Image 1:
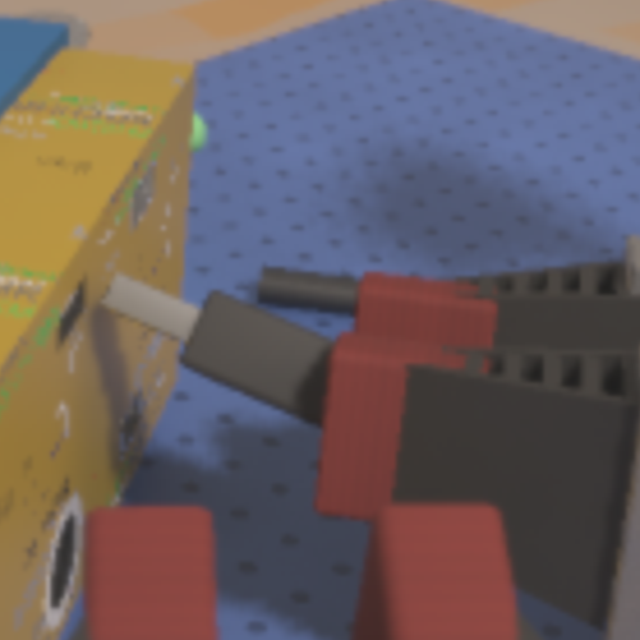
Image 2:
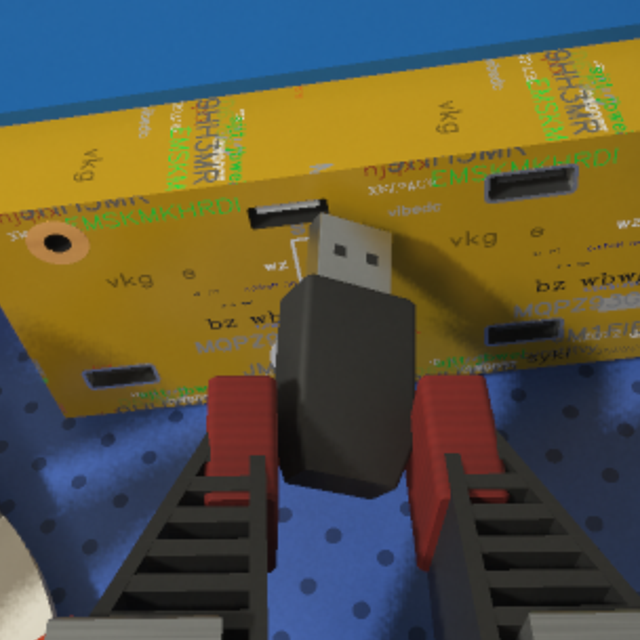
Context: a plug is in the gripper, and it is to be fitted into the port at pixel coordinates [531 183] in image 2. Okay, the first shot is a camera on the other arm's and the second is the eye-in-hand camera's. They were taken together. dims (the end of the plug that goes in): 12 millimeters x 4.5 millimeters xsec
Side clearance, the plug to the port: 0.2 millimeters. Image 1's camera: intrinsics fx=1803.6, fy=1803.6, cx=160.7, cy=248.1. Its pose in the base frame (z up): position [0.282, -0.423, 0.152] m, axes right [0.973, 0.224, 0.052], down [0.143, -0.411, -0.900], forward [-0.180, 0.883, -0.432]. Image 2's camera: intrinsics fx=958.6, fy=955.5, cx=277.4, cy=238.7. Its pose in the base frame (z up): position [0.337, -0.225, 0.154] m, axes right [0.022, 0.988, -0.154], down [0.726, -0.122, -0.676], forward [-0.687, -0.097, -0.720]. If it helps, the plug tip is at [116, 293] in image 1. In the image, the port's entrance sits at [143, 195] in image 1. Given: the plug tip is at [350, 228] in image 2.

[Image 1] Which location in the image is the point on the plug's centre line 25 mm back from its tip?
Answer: [299, 373]

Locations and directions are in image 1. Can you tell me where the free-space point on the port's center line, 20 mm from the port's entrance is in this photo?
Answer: [285, 215]

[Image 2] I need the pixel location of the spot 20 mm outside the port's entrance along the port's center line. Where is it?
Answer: [561, 285]

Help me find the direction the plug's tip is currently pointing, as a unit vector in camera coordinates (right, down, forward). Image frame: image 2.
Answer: [0.07, -0.87, 0.50]

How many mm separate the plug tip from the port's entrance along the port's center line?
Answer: 3.2 mm

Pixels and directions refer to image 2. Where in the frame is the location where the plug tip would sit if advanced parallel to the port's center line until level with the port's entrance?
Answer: [349, 213]

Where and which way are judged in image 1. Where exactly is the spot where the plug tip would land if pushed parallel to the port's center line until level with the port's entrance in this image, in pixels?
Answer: [91, 289]

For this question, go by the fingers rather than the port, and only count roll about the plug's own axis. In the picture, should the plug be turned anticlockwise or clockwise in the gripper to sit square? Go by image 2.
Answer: anticlockwise

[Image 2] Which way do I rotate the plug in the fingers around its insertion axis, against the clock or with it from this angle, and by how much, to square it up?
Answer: Against the clock, 22°

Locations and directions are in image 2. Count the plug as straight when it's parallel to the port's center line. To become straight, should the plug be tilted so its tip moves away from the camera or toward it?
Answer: It should be tilted so its tip moves away from the camera.

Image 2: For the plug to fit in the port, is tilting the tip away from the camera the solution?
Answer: Yes

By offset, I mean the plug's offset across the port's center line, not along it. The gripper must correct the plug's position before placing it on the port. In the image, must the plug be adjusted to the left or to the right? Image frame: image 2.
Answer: To the right

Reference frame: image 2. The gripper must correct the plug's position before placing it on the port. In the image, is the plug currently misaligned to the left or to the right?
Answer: To the left

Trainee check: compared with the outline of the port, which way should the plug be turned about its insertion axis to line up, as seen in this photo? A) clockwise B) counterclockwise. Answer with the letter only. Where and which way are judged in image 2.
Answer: B

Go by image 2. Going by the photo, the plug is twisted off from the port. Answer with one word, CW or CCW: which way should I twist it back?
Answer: CCW

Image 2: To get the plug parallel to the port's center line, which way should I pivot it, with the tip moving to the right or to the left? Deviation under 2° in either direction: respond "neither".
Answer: left

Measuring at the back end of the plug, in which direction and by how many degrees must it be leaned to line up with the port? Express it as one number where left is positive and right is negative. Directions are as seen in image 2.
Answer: -9°

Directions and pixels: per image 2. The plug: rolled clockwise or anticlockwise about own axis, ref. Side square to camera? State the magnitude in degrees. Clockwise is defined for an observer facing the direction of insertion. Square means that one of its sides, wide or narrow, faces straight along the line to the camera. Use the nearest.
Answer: clockwise, 26°
